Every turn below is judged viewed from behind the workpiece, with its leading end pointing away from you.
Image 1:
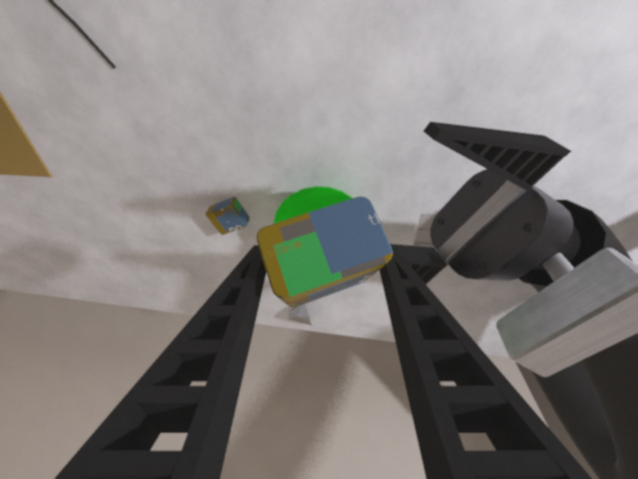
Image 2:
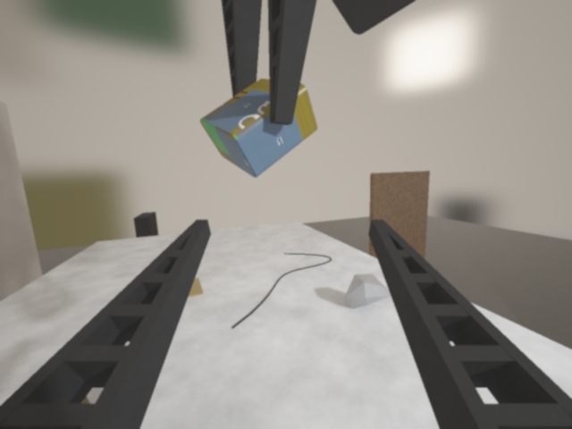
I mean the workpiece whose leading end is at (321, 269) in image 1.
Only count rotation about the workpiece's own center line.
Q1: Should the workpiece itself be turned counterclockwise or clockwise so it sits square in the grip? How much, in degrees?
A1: Clockwise, 20 degrees
